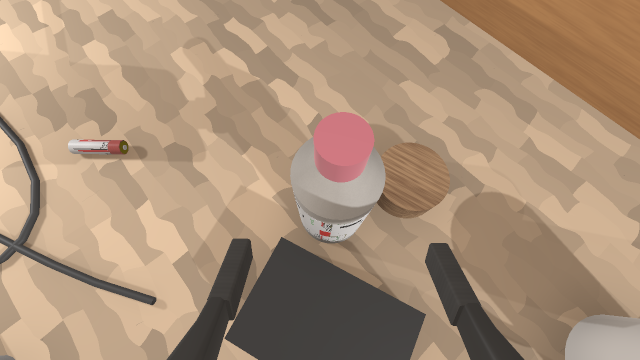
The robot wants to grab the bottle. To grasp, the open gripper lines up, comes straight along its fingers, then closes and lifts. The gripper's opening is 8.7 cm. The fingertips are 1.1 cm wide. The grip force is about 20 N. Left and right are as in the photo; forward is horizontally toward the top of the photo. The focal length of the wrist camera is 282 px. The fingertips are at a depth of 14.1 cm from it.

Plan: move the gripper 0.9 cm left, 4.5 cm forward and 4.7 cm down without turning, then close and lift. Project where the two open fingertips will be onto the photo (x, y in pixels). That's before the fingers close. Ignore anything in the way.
(259, 191) and (381, 194)

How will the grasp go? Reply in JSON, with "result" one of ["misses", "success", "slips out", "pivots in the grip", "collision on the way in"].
{"result": "success"}

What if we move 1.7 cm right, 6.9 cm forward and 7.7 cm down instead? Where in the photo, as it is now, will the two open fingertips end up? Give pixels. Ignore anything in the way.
(298, 175) and (402, 177)

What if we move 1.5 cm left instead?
(221, 248) and (396, 252)
